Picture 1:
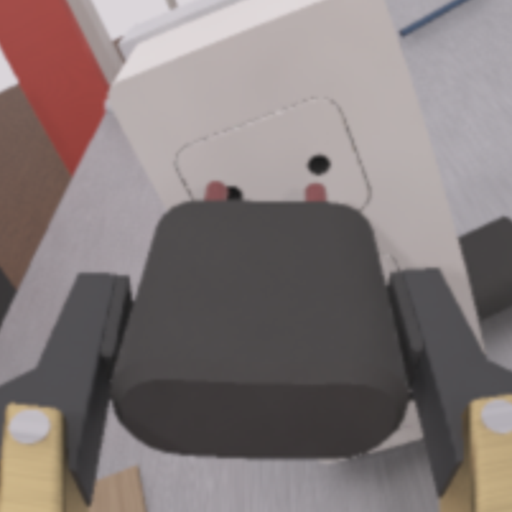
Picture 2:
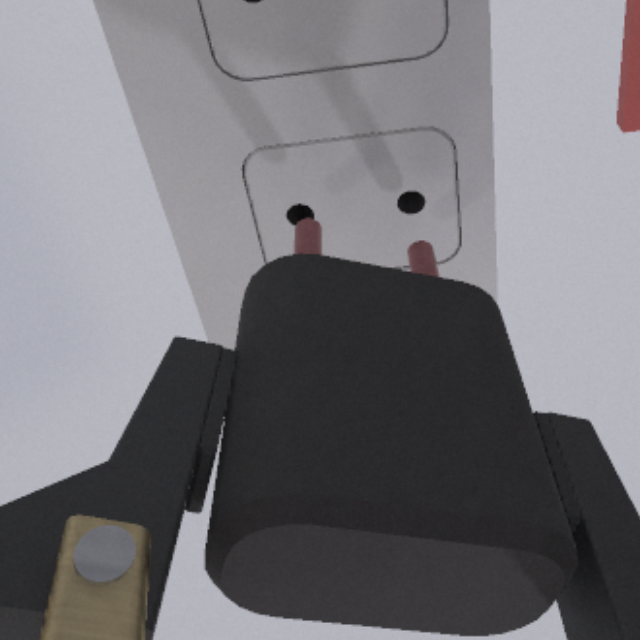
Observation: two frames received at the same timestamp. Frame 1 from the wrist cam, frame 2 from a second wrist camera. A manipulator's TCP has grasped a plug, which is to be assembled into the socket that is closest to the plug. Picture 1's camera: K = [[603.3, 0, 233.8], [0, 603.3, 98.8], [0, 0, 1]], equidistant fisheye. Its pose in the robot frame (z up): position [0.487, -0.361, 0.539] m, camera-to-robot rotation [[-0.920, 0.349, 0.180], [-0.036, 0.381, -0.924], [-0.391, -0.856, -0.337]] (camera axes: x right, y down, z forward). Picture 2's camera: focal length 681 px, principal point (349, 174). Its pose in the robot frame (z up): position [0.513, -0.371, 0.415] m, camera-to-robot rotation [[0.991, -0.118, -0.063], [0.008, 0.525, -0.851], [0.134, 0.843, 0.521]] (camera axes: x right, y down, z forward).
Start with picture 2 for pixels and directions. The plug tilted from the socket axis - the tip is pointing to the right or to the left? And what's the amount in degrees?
1.4° left
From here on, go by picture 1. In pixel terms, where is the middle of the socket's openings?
(274, 180)
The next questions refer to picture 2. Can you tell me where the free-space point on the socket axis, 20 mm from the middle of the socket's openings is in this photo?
(357, 287)
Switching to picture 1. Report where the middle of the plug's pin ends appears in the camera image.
(265, 190)
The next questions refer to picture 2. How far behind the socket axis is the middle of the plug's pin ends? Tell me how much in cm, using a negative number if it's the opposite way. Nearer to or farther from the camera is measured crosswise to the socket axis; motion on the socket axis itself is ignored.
0.2
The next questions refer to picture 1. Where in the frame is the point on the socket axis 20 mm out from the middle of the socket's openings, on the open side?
(277, 238)
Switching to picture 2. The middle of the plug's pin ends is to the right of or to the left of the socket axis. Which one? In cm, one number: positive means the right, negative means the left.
0.1
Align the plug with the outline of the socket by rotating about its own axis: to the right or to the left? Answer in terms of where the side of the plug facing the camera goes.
Left
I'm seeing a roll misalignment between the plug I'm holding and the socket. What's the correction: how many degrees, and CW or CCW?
22.5° CCW
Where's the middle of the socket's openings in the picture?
(355, 209)
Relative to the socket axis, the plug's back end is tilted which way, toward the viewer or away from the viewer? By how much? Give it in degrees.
0.1° toward
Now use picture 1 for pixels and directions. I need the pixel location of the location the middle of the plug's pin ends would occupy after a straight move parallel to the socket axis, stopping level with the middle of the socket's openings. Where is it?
(265, 175)
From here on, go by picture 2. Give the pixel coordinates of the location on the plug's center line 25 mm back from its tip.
(375, 352)
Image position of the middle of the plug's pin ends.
(365, 238)
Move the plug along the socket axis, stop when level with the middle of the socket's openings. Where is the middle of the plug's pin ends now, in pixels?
(364, 217)
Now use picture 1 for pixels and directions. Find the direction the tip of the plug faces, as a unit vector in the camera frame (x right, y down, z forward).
[0.06, -0.39, 0.92]
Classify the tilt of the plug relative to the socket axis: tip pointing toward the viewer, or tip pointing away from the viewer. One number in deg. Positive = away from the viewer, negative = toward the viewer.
-0.4
